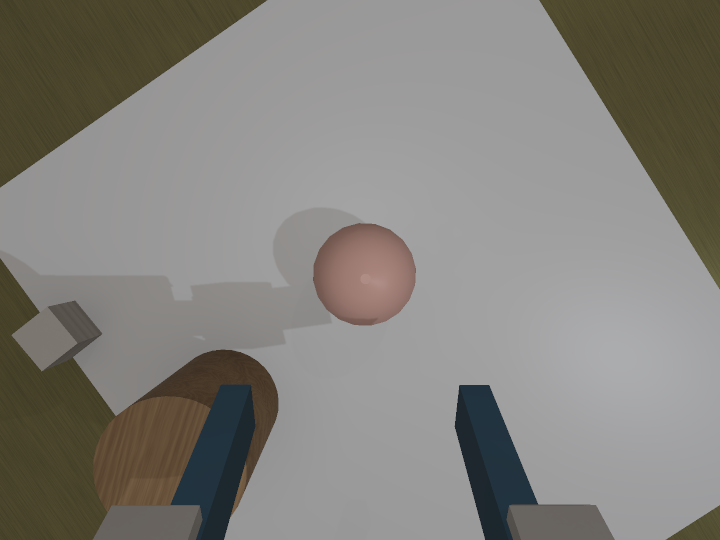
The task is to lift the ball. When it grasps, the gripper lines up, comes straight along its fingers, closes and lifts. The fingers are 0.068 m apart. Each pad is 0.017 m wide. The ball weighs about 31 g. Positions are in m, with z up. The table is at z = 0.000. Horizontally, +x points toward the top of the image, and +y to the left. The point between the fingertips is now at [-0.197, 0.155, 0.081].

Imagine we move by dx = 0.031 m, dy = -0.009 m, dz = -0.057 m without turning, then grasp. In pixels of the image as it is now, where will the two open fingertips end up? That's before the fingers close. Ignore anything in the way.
[299, 292] and [449, 293]

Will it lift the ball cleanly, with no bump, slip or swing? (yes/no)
yes
